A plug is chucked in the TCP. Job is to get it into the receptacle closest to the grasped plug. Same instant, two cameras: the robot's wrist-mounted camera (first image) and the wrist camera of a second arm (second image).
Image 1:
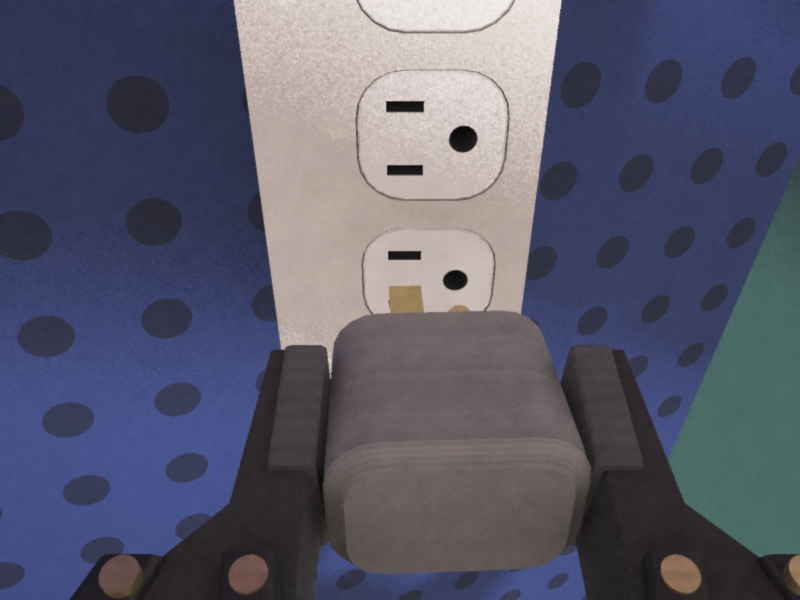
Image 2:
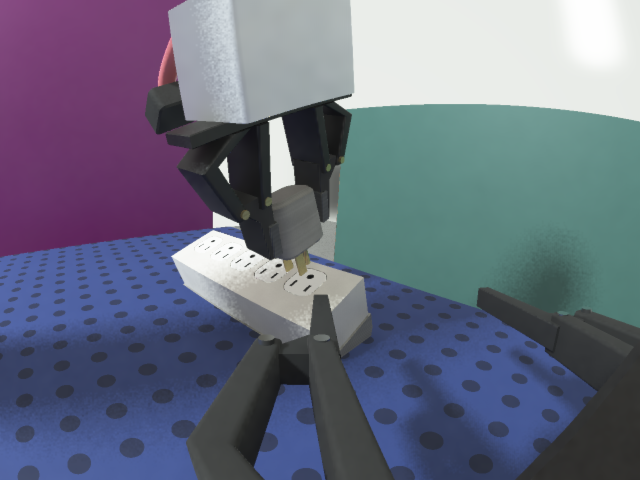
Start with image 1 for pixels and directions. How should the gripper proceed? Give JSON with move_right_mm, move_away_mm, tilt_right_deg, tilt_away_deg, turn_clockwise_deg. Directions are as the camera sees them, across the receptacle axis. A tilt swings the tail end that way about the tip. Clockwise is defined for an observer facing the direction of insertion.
{"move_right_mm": 0.0, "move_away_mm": -0.3, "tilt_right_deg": -3, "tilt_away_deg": 4, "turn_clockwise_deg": 0}
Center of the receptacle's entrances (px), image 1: [428, 280]
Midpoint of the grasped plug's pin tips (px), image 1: [429, 314]
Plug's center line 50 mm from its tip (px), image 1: [456, 508]
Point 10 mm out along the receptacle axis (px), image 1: [429, 308]
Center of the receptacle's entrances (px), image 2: [305, 281]
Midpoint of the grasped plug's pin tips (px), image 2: [301, 267]
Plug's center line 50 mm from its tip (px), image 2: [282, 198]
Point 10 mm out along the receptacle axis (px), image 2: [302, 269]
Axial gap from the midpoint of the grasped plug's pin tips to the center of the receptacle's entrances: 12 mm
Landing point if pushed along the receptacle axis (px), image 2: [305, 281]
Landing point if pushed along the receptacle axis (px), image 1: [428, 281]
